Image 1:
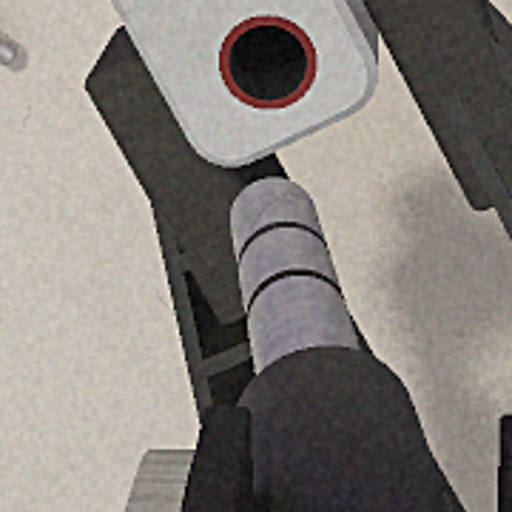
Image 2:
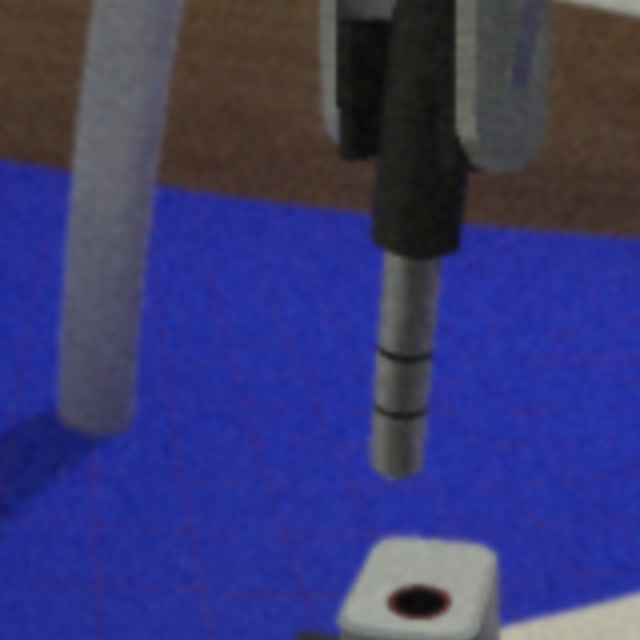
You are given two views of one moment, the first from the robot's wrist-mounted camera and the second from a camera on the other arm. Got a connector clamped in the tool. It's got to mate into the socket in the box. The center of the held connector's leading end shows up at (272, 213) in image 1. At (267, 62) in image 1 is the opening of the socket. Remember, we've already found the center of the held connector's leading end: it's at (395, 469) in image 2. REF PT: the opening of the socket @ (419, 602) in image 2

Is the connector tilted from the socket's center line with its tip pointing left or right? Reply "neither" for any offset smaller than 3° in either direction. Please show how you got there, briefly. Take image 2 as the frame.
Tip at (395, 469)
50 mm back along its center line: (434, 61)
If it were straight, that would be at (384, 53)
The difference has a component of 49.5 px right
At about 9.24 px/mm, that's 49.5 / 9.24 = 5.4 mm
Its tail end leans asin(5.4 / 50) = 6° that way, so its tip points left
Answer: left

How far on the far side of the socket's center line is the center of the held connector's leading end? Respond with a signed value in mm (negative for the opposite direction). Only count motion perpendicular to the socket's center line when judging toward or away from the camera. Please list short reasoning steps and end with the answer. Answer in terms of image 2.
Image 2: tip at (395, 469), socket at (419, 602)
Image 1: tip at (272, 213), socket at (267, 62)
Let g be the gap along the axis, d the offset away from image 2's camera, and s the offset to the right in image 2
s ≈ -1.8 mm
In image 2 it looks 16.5 mm out along the axis: 0.82 g + 0.58 d = 16.5
In image 1 it looks 3.0 mm across the axis (right is positive): -0.83 d + 0.56 s = 3.0
Solving: g = 23.5 mm, d = -4.8 mm
Answer: -4.8

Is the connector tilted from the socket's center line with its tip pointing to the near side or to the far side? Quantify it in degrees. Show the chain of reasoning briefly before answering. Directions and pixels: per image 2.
If it were straight, the connector would be seen about 63° from end-on
It's seen about 56° from end-on
Its tail end leans 63 - 56 = 7° to the near side, so its tip points to the far side
Answer: 7° to the far side
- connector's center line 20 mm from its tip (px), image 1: (303, 341)
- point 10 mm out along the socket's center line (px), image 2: (414, 541)
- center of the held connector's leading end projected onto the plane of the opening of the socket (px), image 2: (407, 622)
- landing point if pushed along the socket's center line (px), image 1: (289, 114)
